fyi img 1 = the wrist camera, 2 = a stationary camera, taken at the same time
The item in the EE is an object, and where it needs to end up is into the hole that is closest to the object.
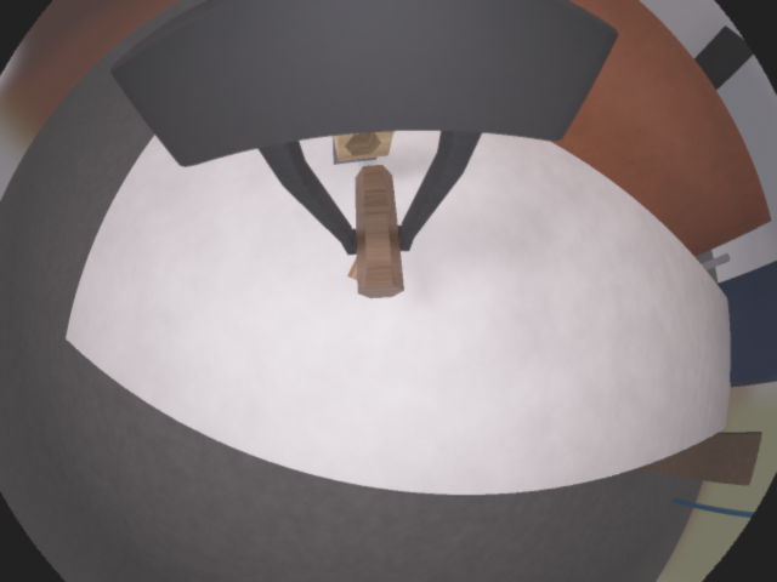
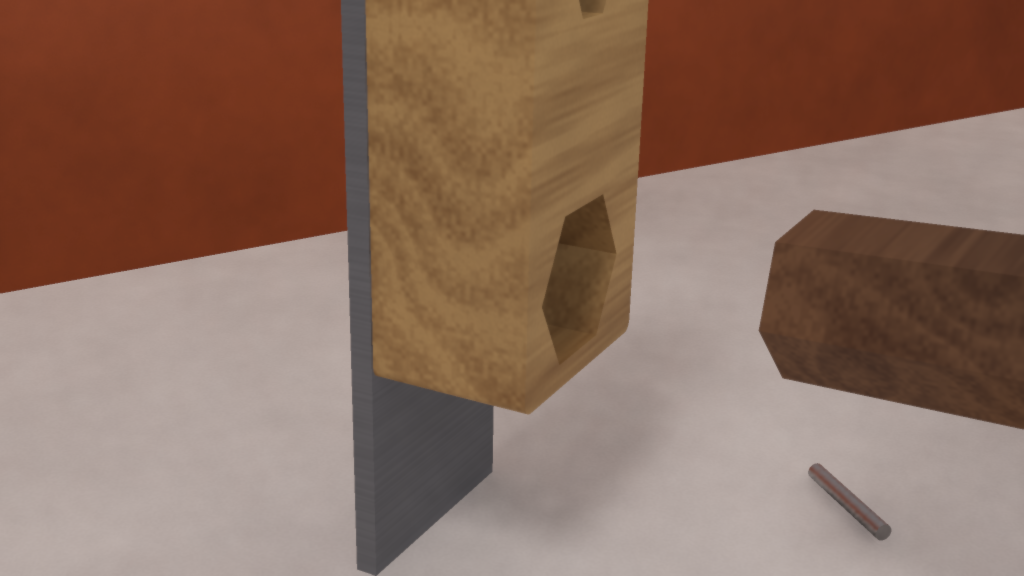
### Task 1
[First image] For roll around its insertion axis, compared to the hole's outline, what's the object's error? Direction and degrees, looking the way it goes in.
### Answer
Counterclockwise 8°
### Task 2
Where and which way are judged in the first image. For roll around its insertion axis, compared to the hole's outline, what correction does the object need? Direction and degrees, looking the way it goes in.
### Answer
Clockwise 8°
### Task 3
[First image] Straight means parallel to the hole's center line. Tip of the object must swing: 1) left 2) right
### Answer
1
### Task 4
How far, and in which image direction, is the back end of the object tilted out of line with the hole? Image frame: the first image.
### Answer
8° to the left
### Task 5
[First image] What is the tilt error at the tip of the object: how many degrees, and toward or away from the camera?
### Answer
7° away from the camera
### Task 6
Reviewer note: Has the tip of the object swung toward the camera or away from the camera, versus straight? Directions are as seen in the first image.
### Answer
The tip has swung 7° away from the camera.
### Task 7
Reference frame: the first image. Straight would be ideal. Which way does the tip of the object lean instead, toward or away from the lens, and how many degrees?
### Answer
Away from the lens, 7°
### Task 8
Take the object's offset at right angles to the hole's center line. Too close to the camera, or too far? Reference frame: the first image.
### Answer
Too close.
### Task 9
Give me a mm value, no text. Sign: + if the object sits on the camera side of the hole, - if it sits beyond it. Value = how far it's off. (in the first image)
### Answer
5.2
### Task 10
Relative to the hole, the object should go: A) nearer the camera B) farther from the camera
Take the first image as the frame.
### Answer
B
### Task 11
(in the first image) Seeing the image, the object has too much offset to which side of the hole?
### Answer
The right
